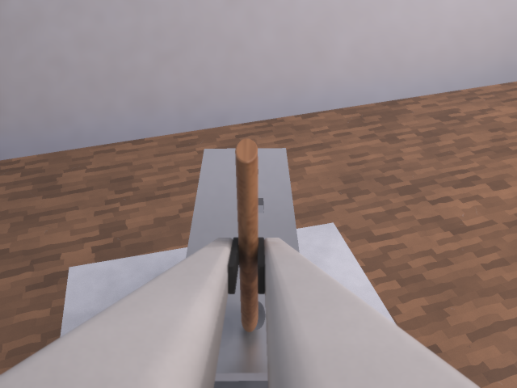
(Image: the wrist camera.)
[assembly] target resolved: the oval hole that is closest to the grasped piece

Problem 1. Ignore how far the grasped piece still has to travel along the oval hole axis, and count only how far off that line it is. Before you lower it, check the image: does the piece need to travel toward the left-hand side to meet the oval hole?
No
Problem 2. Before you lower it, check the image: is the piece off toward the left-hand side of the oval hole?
Yes
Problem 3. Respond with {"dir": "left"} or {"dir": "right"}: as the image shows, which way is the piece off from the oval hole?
{"dir": "left"}
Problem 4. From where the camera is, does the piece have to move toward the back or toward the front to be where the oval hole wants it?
back
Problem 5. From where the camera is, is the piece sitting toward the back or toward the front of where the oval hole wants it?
front
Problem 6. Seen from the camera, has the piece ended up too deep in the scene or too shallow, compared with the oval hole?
Too shallow
